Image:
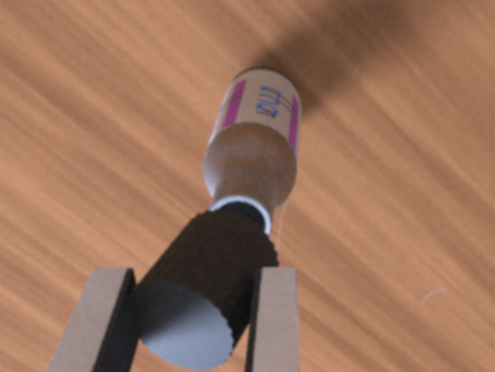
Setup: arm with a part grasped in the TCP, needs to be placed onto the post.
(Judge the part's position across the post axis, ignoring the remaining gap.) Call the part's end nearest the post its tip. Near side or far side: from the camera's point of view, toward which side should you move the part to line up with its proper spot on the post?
Far side
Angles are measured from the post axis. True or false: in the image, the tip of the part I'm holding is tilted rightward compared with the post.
True
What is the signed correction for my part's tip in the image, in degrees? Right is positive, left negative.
-16°
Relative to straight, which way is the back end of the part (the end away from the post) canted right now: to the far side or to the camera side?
Far side
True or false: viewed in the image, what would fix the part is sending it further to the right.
True
